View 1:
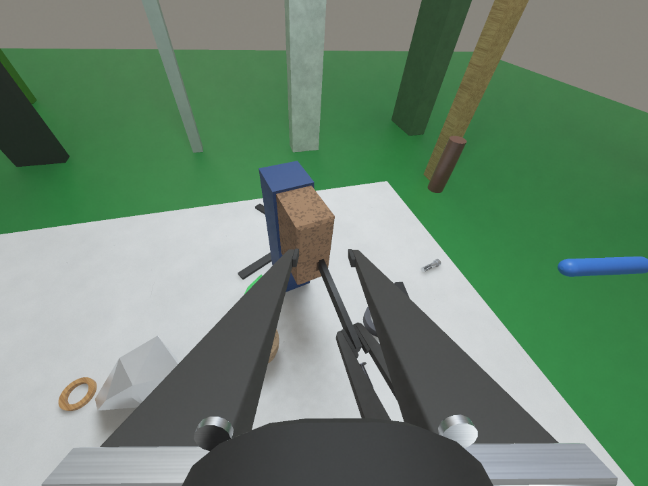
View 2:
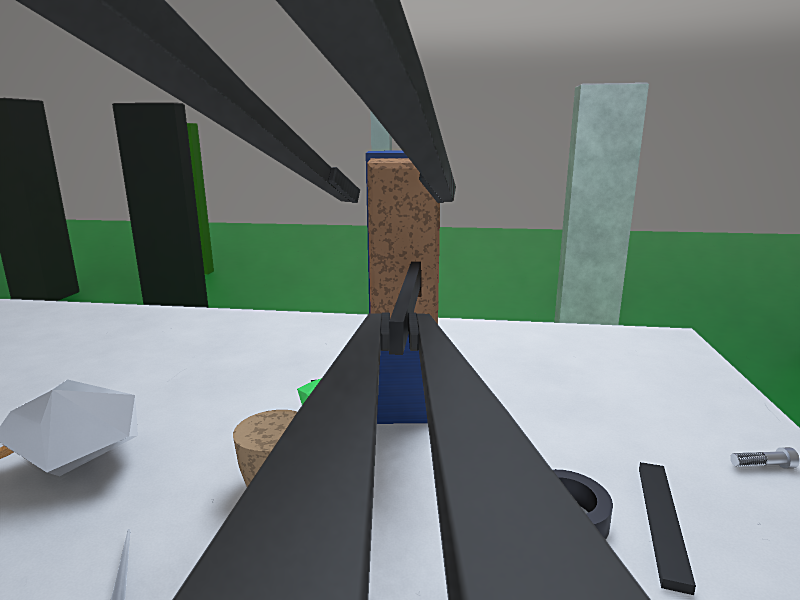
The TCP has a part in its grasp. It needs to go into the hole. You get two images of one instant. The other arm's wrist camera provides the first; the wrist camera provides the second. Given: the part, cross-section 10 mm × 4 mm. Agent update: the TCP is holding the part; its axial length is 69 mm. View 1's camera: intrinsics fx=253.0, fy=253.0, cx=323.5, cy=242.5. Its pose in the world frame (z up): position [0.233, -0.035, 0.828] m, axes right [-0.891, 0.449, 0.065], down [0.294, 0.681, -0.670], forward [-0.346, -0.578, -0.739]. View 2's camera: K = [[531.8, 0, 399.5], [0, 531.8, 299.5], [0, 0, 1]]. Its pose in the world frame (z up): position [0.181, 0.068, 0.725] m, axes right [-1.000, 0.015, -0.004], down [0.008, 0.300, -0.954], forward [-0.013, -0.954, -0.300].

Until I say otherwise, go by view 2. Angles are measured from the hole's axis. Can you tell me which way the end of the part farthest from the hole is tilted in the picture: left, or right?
Left

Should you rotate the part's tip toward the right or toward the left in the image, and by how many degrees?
Toward the left, 7°

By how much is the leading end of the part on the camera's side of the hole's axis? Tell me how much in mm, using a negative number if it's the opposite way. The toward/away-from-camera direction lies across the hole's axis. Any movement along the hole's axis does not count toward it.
4.6

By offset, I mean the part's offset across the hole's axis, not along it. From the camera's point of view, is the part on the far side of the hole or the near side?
The near side

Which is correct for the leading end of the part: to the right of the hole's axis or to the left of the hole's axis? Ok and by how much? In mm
right, 1.0 mm
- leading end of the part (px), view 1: (320, 263)
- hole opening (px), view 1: (319, 265)
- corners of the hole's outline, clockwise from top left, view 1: (316, 262), (322, 260), (322, 268), (316, 271)
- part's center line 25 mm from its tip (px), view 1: (332, 290)
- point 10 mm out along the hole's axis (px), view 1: (325, 275)
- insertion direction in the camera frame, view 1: [-0.45, -0.68, 0.58]
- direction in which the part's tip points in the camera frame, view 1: [-0.33, -0.72, 0.61]
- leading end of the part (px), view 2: (415, 273)
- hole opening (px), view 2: (415, 283)
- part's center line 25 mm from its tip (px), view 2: (410, 291)
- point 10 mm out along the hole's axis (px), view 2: (416, 290)
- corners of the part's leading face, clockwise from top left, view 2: (411, 261), (421, 261), (420, 285), (410, 285)
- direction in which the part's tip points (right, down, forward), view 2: [0.11, -0.31, 0.94]
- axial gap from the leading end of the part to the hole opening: 1.5 mm
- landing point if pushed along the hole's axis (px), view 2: (415, 272)
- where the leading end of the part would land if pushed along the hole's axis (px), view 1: (320, 262)
